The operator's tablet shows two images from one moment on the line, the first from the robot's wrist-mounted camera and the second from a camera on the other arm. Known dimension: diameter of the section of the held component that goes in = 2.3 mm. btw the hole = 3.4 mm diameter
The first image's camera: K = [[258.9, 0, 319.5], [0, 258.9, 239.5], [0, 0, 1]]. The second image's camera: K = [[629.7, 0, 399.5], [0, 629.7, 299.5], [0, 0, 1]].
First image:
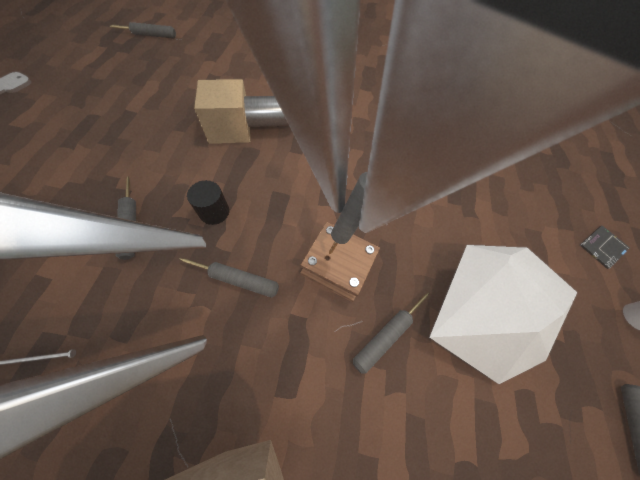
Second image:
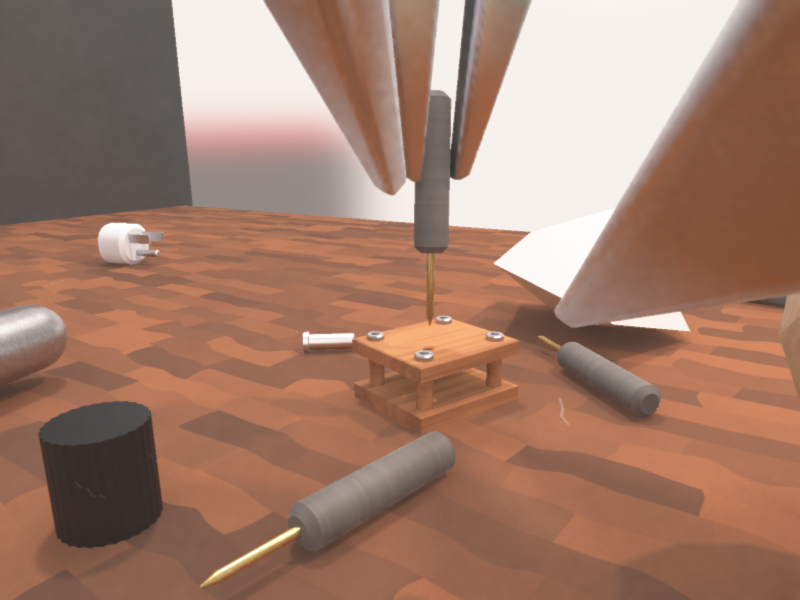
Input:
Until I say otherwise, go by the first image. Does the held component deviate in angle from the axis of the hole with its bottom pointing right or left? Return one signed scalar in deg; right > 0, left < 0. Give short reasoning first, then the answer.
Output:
Bottom at (329, 254)
50 mm back along its center line: (357, 207)
If it were straight, that would be at (340, 209)
The difference has a component of 15.3 px right
At about 2.28 px/mm, that's 15.3 / 2.28 = 6.7 mm
Its top leans asin(6.7 / 50) = 8° that way, so its bottom points left
Final answer: -8

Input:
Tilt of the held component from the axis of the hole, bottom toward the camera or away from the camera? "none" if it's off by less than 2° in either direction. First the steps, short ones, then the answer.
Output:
If it were straight, the held component would be seen about 24° from end-on
It's seen about 29° from end-on
Its top leans 29 - 24 = 5° away from the camera, so its bottom points toward the camera
Final answer: Toward

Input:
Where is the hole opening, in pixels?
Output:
(327, 257)

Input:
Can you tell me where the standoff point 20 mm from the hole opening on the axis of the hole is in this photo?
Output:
(330, 244)

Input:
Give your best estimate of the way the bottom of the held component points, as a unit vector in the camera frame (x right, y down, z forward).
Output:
[-0.21, 0.46, 0.86]

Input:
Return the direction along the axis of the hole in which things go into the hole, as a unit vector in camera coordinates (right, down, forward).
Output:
[-0.07, 0.44, 0.90]

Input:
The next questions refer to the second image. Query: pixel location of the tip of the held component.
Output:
(429, 326)

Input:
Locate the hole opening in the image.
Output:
(427, 348)

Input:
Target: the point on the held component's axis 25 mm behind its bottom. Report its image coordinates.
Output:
(431, 243)

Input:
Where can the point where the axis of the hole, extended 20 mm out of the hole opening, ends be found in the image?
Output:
(427, 284)

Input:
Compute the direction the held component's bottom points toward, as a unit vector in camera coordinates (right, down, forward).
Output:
[-0.01, 0.99, 0.10]

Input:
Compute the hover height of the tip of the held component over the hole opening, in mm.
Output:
6.9

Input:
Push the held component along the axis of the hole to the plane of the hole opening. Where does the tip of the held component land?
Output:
(430, 347)

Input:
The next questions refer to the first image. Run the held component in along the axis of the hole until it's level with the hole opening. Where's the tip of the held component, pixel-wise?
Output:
(328, 258)

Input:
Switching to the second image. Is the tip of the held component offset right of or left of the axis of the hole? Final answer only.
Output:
Right

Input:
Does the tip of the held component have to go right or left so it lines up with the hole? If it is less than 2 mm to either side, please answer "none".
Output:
none
